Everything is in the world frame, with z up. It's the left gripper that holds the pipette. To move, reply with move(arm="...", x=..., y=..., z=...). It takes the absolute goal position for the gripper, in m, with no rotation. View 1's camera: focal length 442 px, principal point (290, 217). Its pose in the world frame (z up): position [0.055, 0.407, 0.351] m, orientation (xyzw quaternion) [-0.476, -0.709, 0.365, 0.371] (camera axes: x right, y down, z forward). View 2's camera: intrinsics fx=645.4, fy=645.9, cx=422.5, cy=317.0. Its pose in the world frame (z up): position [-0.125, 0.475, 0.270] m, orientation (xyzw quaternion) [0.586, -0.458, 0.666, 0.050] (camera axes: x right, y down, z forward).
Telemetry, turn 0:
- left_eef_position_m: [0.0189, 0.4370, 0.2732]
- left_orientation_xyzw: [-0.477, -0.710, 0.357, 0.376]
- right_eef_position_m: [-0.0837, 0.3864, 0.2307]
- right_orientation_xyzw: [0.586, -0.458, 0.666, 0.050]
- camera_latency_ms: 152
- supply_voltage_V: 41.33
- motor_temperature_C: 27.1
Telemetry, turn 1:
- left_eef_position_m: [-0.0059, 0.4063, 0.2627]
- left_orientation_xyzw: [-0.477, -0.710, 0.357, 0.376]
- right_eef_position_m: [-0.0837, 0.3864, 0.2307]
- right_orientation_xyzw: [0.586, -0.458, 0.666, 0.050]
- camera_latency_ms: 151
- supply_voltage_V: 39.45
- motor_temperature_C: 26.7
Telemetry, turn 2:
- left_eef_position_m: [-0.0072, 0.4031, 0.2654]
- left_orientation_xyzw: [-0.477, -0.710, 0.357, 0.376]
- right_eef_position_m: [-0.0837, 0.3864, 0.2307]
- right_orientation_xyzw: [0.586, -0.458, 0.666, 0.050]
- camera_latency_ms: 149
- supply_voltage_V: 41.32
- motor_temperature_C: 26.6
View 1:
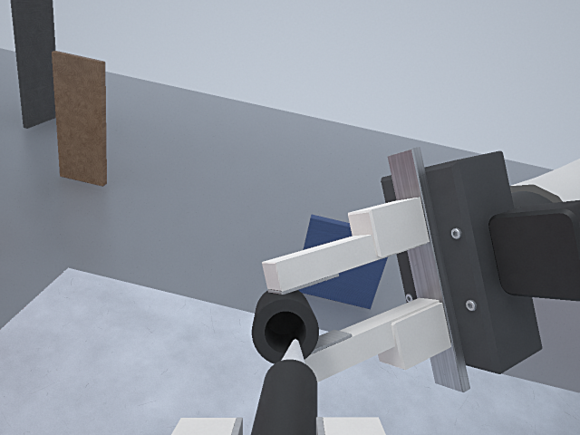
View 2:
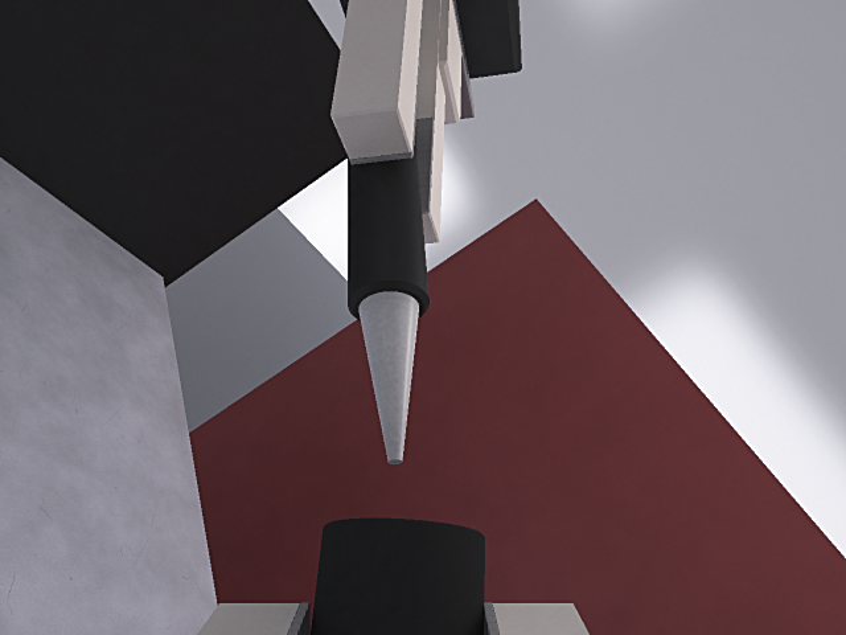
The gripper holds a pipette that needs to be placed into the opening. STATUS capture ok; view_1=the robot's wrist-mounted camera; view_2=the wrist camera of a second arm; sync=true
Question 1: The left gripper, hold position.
move(arm="left", x=-0.0072, y=0.4031, z=0.2654)

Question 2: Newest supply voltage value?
41.32 V
